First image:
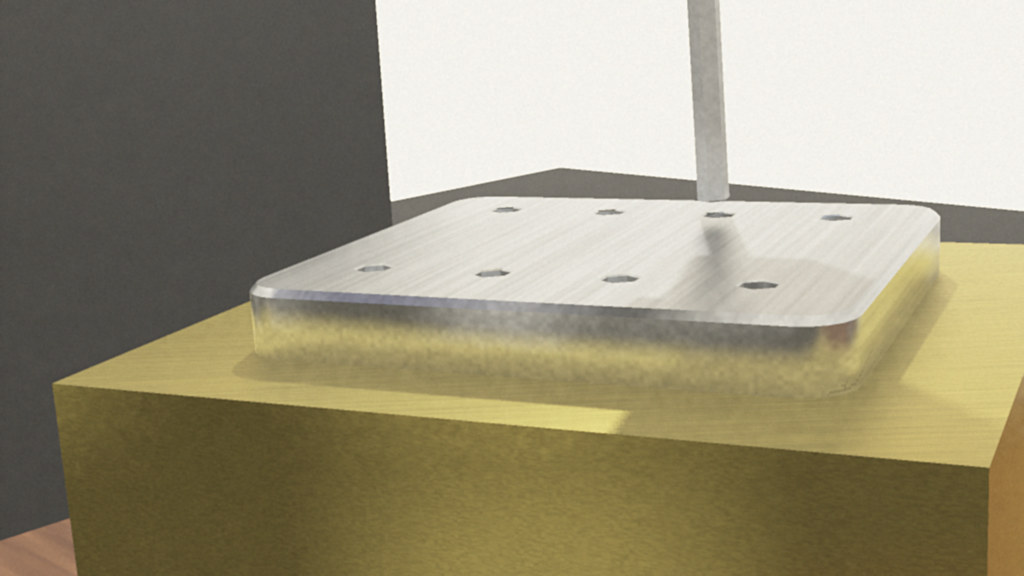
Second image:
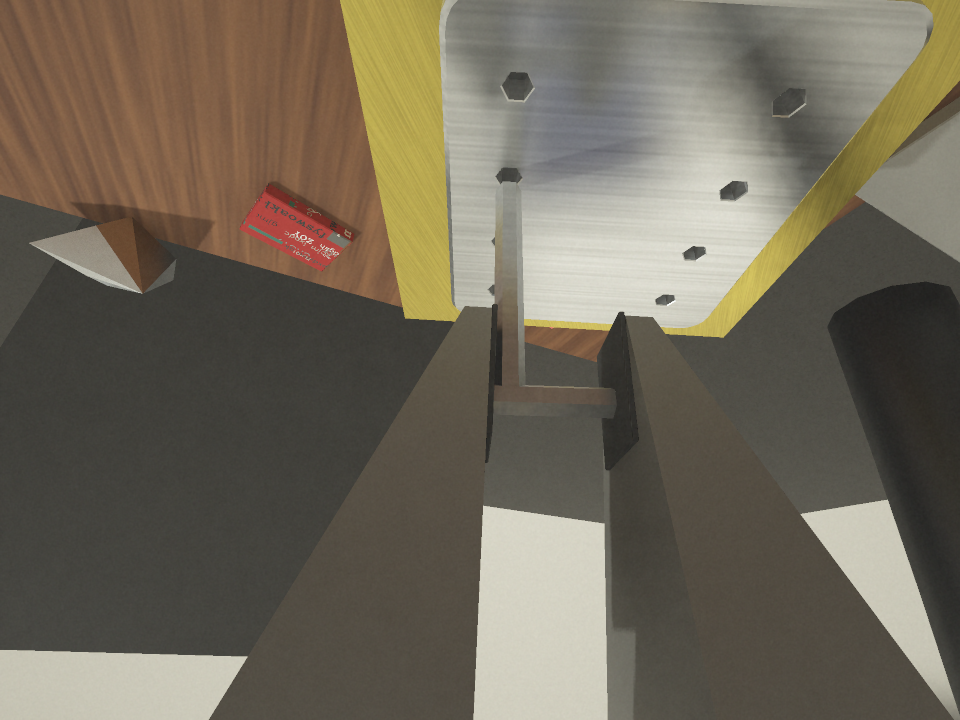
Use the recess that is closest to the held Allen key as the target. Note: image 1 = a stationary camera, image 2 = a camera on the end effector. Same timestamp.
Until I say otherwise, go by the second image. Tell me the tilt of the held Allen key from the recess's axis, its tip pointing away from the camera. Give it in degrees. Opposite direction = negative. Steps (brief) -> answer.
If it were straight, the held Allen key would be seen about 41° from end-on
It's seen about 42° from end-on
Its tail end leans 42 - 41 = 1° away from the camera, so its tip points toward the camera
=> -1
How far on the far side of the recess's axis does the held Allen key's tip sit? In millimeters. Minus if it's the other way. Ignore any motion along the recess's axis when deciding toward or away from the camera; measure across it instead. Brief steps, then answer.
The second image: tip at (508, 189), recess at (508, 178)
The first image: tip at (713, 199), recess at (718, 214)
Let g be the gap along the axis, d the offset away from the second image's camera, and s the offset to the right in the second image
s ≈ 0.0 mm
In the second image it looks 2.5 mm out along the axis: 0.64 g + 0.77 d = 2.5
In the first image it looks 2.8 mm out along the axis: 0.98 g + 0.04 d - 0.18 s = 2.8
Solving: g = 2.8 mm, d = 0.9 mm
=> 0.9
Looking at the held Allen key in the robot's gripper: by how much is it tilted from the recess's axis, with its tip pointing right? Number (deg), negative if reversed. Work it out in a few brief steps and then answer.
Tip at (508, 189)
50 mm back along its center line: (509, 382)
If it were straight, that would be at (501, 380)
The difference has a component of 7.7 px right
At about 5.45 px/mm, that's 7.7 / 5.45 = 1.4 mm
Its tail end leans asin(1.4 / 50) = 2° that way, so its tip points left
=> -2
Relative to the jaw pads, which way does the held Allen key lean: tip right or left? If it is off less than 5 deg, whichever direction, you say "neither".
neither
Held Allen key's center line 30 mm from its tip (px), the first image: (705, 36)
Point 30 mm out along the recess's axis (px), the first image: (714, 51)
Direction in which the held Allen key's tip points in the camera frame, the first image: [0.08, 0.97, 0.24]
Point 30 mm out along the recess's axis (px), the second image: (505, 278)
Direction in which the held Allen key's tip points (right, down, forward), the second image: [0.03, -0.88, 0.47]
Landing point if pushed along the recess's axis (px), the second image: (508, 181)
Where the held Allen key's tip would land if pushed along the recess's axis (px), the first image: (714, 214)
